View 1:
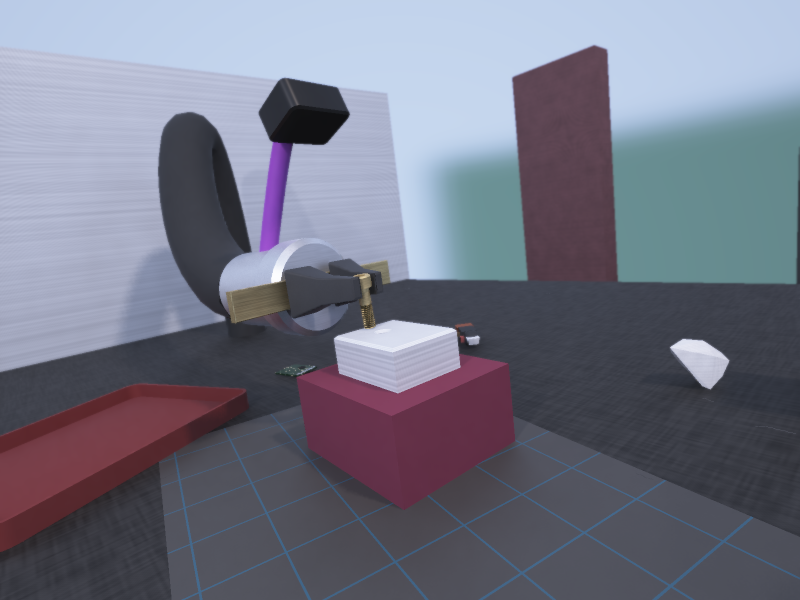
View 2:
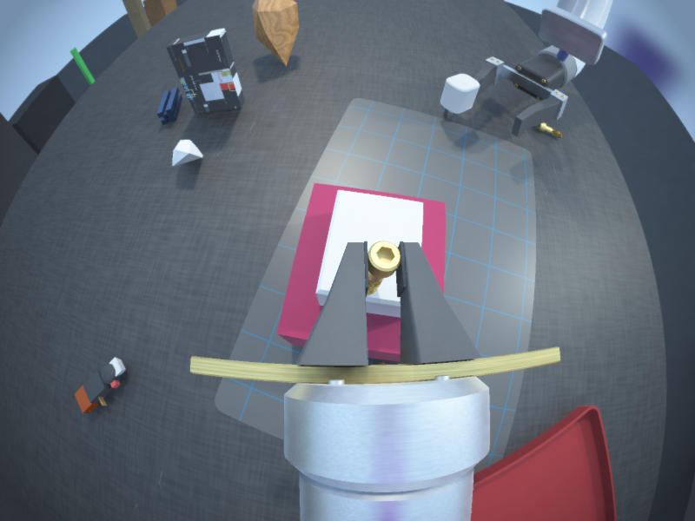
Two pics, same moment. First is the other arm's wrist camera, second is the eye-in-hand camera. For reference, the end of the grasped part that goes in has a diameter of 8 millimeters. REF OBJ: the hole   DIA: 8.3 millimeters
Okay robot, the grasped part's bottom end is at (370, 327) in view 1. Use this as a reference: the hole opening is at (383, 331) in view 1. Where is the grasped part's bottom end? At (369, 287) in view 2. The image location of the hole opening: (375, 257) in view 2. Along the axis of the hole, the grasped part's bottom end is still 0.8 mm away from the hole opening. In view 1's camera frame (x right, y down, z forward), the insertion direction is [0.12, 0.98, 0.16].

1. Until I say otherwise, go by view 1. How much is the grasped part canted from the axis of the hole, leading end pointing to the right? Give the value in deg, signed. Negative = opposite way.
+3

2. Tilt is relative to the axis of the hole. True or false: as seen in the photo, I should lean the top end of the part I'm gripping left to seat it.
False

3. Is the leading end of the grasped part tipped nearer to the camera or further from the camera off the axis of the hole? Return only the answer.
Further

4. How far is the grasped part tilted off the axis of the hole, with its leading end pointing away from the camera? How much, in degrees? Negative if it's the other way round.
+5

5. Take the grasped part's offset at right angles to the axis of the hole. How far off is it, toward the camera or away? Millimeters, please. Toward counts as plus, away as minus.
-14 mm

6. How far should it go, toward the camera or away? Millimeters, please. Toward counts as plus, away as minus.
+14 mm

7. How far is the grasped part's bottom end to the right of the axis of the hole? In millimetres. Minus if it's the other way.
-8
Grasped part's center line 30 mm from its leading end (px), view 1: (361, 282)
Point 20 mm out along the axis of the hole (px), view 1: (378, 299)
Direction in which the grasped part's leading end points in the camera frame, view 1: [0.16, 0.95, 0.26]
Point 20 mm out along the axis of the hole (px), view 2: (380, 239)
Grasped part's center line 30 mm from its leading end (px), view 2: (382, 259)
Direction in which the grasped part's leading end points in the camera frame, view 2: [-0.10, 0.43, 0.90]
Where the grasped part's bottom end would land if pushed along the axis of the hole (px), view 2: (368, 287)
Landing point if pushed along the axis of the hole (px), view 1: (370, 328)
